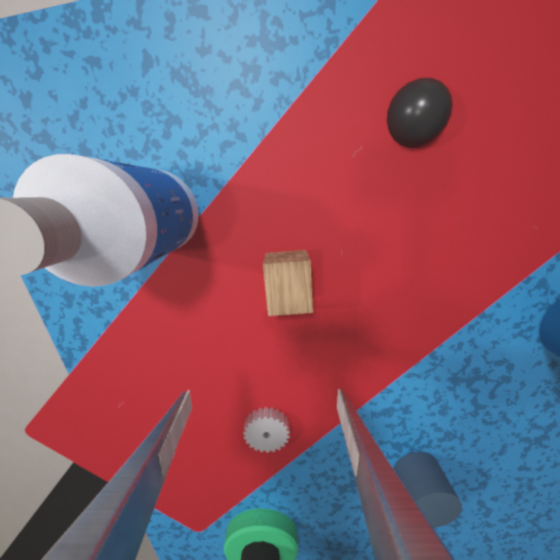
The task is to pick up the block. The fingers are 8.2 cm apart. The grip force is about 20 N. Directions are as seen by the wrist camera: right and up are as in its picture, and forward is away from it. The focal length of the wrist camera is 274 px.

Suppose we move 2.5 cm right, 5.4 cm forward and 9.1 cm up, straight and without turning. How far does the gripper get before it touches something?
All the way
